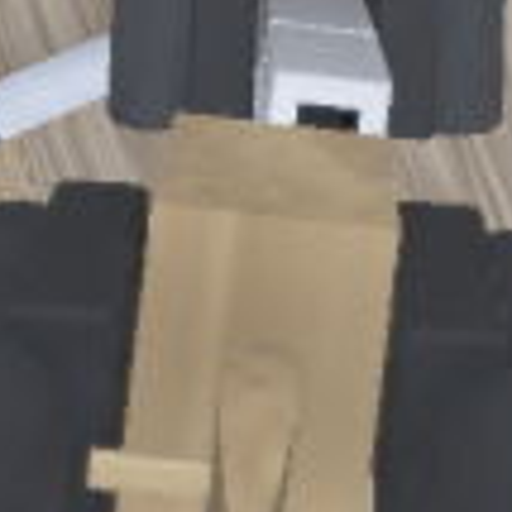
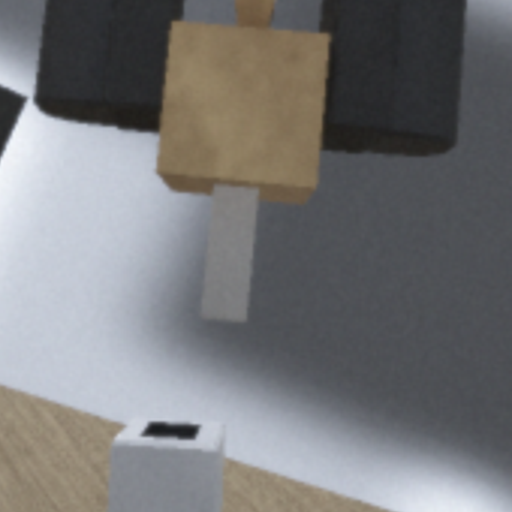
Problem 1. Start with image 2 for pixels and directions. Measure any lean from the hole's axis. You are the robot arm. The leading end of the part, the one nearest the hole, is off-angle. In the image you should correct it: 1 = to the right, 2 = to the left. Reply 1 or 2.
1
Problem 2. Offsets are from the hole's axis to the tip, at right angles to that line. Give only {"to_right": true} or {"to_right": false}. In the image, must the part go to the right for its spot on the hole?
{"to_right": false}
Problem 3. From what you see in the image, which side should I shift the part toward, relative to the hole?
The left
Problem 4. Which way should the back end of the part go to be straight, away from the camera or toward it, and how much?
Toward the camera, 2 degrees.
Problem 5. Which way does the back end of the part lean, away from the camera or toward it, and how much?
Away from the camera, 2 degrees.
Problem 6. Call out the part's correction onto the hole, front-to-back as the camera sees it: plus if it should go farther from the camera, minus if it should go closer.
+1 mm
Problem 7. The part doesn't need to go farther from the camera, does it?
Yes, it does.
